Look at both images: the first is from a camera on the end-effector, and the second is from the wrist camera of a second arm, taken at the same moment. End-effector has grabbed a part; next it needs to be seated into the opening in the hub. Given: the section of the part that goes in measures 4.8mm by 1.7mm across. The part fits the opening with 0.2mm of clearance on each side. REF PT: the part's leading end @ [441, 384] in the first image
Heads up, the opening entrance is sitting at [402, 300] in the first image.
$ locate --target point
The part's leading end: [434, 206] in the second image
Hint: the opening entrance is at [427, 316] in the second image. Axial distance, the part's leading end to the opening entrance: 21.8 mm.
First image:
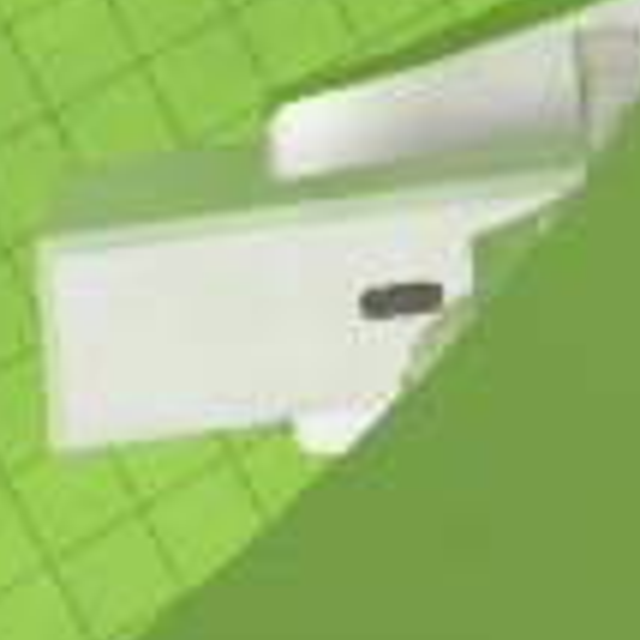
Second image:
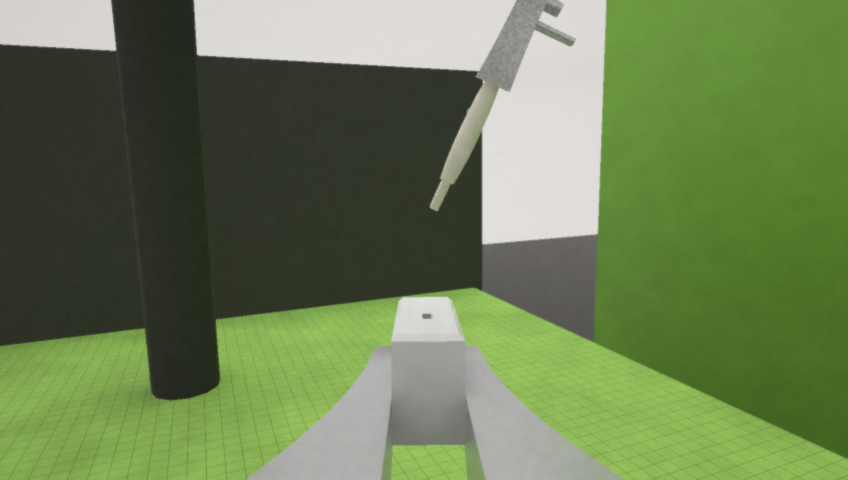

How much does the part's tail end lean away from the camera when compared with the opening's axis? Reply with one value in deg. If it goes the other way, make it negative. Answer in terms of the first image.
-25

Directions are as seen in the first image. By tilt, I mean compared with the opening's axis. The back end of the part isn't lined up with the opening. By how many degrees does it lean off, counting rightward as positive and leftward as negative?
+14°

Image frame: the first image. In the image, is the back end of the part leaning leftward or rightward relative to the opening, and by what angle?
Rightward, 14°

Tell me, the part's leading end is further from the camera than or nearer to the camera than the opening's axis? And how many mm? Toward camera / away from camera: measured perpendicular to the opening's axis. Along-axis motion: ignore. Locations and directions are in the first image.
nearer, 1.4 mm

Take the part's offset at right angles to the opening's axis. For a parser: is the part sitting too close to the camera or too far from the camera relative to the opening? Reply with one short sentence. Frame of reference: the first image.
It is too close to the camera.
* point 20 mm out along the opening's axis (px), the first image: [409, 404]
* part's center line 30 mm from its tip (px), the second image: [504, 56]
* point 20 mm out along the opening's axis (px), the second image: [427, 215]
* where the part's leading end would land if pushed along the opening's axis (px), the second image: [434, 318]
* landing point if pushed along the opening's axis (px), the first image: [430, 273]
